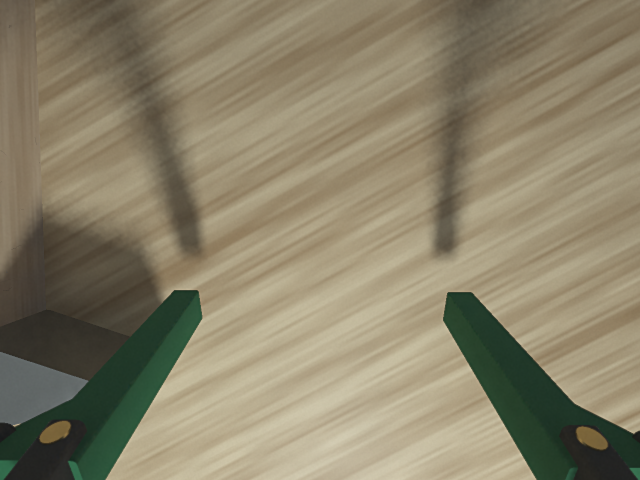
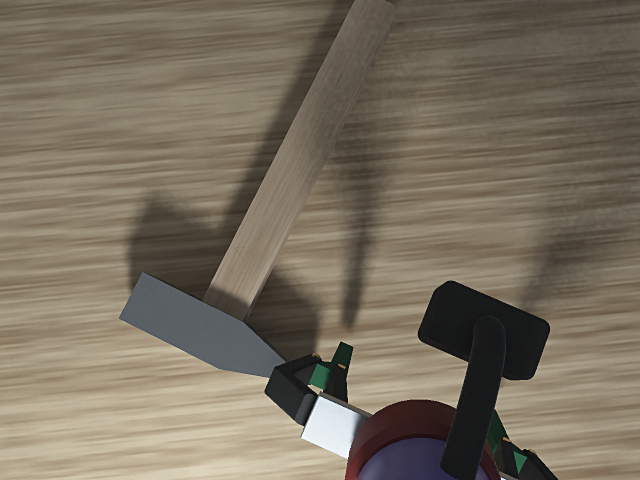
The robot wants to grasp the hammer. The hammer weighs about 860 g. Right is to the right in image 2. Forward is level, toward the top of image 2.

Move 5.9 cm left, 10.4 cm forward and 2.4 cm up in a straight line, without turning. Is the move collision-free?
Yes
